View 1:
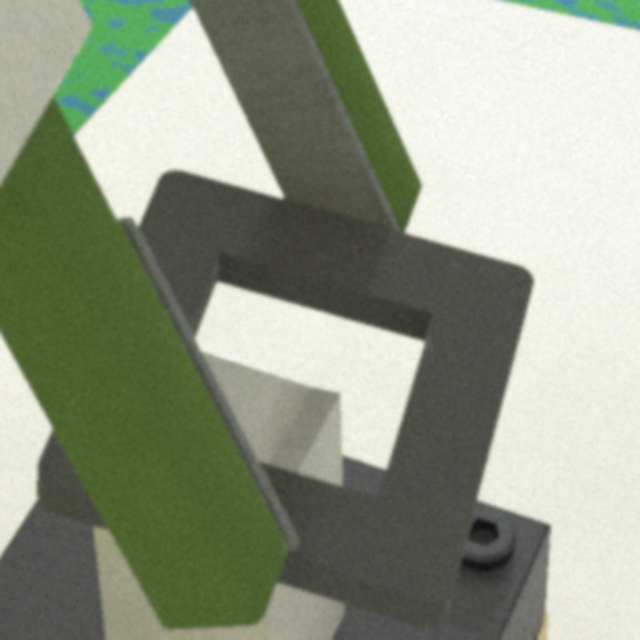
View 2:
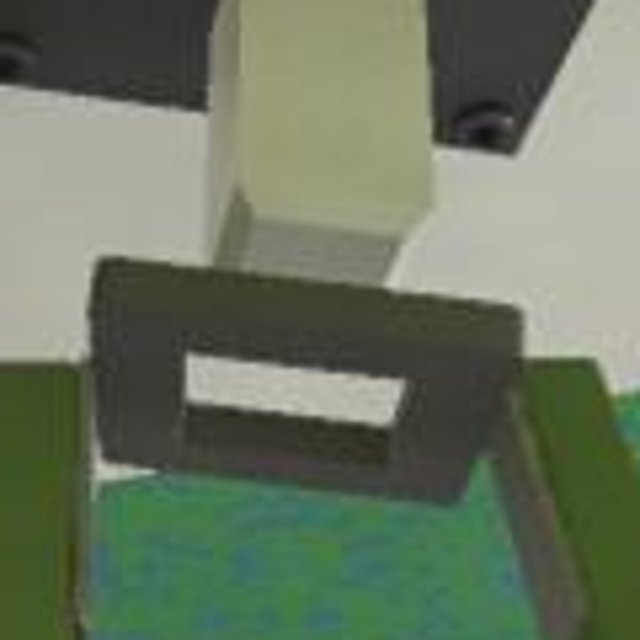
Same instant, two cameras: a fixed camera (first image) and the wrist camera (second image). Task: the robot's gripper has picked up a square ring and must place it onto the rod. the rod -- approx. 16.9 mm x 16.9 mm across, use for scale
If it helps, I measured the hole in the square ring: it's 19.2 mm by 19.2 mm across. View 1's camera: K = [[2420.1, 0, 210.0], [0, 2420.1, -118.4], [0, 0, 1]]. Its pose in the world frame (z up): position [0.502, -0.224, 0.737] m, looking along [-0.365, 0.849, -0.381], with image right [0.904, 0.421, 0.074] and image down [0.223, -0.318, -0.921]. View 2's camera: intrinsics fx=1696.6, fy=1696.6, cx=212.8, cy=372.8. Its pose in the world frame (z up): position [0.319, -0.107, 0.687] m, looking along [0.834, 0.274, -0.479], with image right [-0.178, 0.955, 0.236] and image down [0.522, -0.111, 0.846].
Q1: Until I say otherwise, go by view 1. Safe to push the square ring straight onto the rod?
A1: No. Tilt the square ring's tail end 6 degrees to the left and 7 degrees further from the camera, pivoting on its leading end. Twist it 8 degrees clockwise, as seen from its tail end. Move the square ring 6.7 mm to the left and 3.3 mm further from the camera. Then push it straight on.
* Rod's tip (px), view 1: (215, 415)
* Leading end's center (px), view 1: (291, 399)
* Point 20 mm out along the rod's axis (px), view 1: (205, 253)
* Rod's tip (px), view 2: (313, 271)
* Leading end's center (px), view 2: (295, 369)
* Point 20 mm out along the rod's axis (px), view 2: (315, 475)
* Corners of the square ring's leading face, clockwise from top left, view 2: (93, 251), (530, 304), (459, 466), (105, 422)
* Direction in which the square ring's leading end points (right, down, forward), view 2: [0.12, -0.90, 0.42]
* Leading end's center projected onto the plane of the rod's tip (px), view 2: (295, 319)
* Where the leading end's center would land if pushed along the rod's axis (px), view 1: (292, 441)
